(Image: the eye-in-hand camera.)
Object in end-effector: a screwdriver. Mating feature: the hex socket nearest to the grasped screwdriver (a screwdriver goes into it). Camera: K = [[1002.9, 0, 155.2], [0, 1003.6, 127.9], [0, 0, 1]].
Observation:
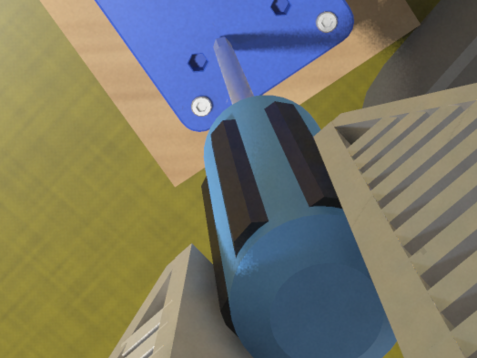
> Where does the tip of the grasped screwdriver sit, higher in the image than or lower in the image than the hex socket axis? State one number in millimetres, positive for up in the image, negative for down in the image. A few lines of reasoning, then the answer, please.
Leading end at (221, 44), hex socket at (198, 62)
Gap along the axis ≈ 2.7 mm
Pushed straight in, it lands at (220, 42)
Its miss has a component of 20.0 px up in the image
Scale that way ≈ 4.84 px/mm
Offset = 20.0 / 4.84 = 4.1 mm
=> +4.1
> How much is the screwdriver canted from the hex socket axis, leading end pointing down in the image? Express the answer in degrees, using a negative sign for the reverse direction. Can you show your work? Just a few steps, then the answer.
Leading end at (221, 44)
50 mm back along its center line: (243, 101)
If it were straight, that would be at (242, 100)
The difference has a component of 1.2 px down in the image
At about 6.39 px/mm, that's 1.2 / 6.39 = 0.2 mm
Its rear end leans asin(0.2 / 50) = 0° that way
=> 0
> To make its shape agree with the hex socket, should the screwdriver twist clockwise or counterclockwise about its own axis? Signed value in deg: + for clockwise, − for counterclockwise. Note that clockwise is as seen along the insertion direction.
+8
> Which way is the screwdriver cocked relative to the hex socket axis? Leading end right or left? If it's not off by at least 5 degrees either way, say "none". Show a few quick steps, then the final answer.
Leading end at (221, 44)
50 mm back along its center line: (243, 101)
If it were straight, that would be at (242, 100)
The difference has a component of 0.9 px right
At about 6.55 px/mm, that's 0.9 / 6.55 = 0.1 mm
Its rear end leans asin(0.1 / 50) = 0° that way
=> none
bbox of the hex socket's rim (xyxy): [188, 53, 207, 71]
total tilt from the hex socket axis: 0 degrees
